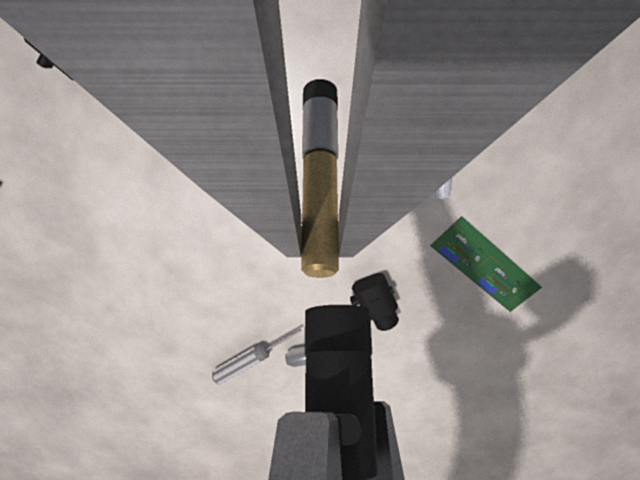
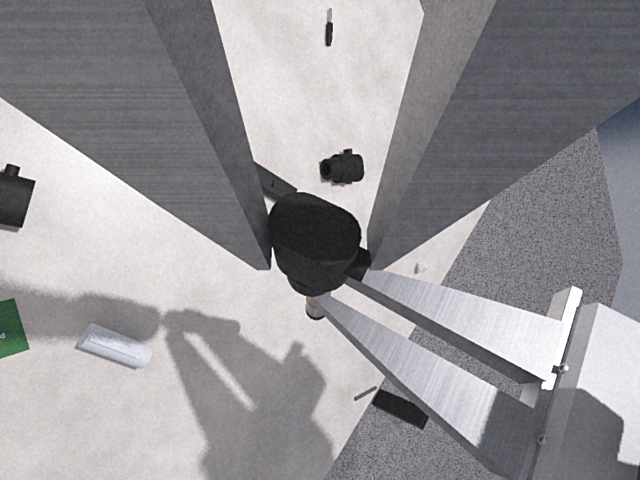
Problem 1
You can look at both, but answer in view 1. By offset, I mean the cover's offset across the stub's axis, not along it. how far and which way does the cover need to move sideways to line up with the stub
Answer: 6.4 mm left
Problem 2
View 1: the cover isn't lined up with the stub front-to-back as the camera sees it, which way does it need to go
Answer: forward, toward the camera
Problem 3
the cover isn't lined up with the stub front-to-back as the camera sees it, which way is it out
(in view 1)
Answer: back, away from the camera
